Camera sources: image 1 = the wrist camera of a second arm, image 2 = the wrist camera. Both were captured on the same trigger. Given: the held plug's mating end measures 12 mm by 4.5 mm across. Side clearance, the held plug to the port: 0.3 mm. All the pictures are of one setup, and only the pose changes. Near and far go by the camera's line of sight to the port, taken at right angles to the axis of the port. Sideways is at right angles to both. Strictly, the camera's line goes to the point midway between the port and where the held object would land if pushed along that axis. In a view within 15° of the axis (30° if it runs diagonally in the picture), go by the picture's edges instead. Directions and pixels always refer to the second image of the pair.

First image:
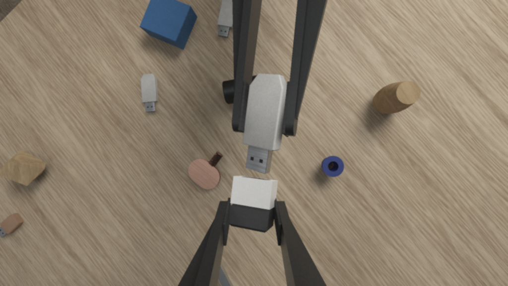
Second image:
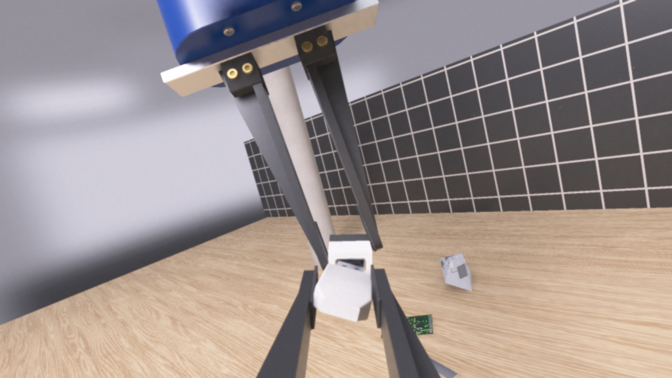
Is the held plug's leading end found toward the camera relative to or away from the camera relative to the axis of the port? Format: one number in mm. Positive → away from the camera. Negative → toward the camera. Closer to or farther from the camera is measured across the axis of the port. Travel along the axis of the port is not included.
-0.1

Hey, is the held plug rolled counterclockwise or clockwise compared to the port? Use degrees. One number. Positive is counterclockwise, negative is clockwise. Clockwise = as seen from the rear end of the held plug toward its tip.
-14

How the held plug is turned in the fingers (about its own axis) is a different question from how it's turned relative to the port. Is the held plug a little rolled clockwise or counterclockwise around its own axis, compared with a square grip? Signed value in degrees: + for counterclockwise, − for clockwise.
-15

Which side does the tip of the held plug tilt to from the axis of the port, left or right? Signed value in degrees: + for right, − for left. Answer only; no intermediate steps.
+5

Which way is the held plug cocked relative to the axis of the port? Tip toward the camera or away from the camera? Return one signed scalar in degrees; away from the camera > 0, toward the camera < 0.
+12

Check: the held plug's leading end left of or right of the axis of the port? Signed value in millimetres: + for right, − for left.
-0.2

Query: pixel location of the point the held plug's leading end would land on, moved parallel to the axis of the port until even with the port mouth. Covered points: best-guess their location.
[349, 264]

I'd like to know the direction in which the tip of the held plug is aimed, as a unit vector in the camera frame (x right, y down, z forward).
[0.12, -0.03, 0.99]

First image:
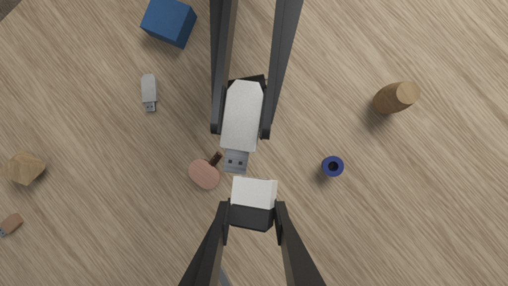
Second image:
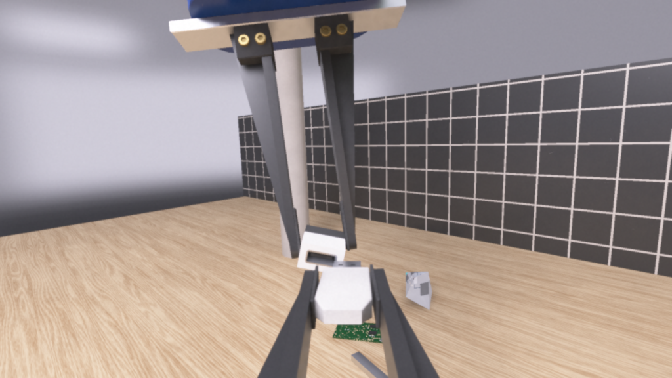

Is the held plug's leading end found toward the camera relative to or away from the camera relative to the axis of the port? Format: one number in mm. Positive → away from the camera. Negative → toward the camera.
+2.0

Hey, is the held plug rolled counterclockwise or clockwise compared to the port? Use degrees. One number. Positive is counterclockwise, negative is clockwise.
+13

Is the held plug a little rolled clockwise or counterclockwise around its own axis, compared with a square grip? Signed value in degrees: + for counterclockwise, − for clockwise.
0

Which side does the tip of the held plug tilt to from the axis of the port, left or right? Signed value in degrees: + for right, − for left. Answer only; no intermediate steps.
+3

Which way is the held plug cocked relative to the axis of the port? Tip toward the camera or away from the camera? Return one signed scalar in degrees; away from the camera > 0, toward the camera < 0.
+8

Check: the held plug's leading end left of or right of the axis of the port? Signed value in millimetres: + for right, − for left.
+11.8

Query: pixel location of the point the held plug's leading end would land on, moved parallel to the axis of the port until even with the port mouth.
[347, 264]

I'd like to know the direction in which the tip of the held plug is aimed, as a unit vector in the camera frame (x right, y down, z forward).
[0.07, -0.11, 0.99]

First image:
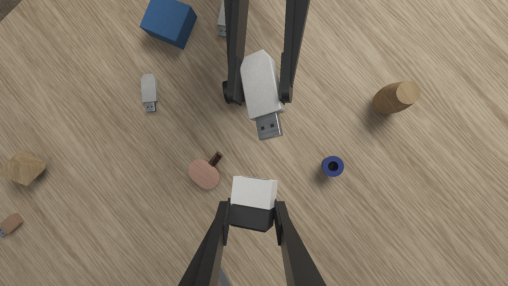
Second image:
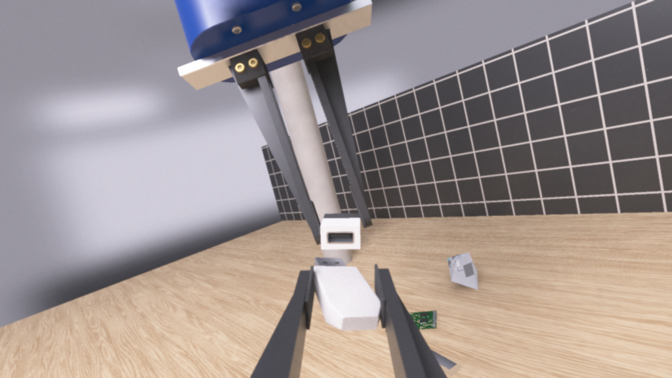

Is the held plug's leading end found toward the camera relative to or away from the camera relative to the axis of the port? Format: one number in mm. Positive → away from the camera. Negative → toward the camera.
+4.3

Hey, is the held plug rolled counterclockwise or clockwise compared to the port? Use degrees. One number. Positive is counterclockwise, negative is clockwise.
-9

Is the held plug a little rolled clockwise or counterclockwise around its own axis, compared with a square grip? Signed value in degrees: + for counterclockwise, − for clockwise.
-9

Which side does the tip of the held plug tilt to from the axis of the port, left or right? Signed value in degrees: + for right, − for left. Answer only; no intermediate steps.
-17

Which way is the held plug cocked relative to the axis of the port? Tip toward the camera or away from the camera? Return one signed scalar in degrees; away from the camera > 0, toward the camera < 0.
+3

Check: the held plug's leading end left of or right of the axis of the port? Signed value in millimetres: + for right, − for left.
-3.8

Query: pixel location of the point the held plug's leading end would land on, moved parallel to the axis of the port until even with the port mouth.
[331, 244]

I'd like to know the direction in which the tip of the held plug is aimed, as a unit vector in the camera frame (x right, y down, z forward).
[-0.23, -0.20, 0.95]

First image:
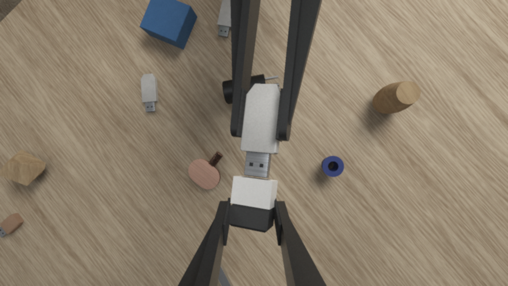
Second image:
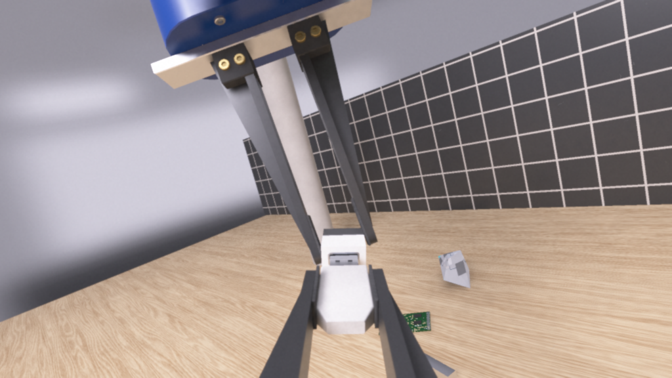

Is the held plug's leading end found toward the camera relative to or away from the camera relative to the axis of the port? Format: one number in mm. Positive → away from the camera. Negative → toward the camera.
0.0

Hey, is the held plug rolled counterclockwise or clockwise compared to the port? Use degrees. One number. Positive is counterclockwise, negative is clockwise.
0

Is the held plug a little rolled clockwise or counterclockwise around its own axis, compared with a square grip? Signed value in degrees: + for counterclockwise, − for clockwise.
0

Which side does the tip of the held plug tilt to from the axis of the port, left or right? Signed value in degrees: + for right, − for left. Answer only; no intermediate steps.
0

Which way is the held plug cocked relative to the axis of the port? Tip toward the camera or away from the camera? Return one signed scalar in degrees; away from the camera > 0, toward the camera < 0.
0

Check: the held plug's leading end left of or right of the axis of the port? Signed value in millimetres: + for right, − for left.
0.0

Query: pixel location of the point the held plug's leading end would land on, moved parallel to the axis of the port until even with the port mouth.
[343, 259]

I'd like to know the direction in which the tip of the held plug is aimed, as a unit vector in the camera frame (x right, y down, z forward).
[0.02, -0.24, 0.97]

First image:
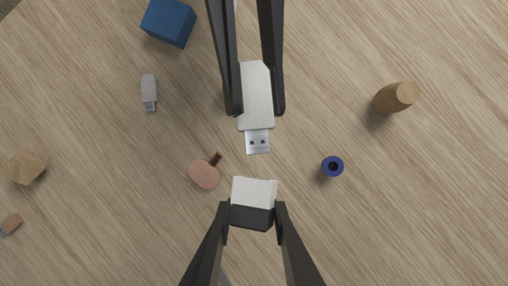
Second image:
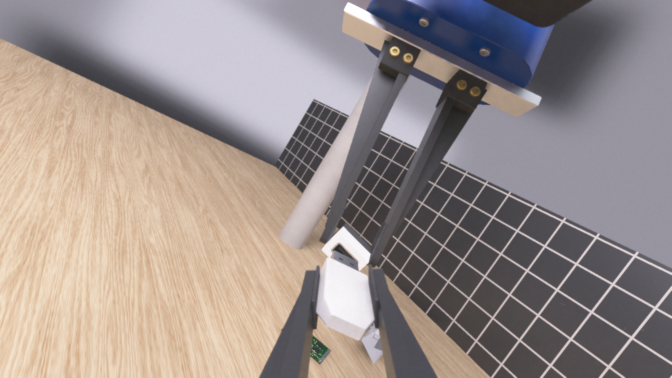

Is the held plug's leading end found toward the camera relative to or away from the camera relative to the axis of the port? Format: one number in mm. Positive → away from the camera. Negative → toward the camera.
-2.8

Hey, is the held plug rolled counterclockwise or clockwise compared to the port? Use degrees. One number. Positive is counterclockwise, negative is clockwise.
+16

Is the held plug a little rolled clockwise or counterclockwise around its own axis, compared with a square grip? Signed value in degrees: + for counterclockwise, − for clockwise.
-29

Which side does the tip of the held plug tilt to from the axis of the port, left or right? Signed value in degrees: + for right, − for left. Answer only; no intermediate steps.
-11

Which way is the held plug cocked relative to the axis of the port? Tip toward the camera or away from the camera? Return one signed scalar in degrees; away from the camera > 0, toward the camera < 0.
-2

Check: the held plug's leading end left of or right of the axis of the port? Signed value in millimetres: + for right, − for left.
+0.4

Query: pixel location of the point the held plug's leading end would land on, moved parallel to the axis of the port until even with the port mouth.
[347, 251]

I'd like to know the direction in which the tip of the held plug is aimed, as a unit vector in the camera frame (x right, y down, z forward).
[0.02, -0.24, 0.97]
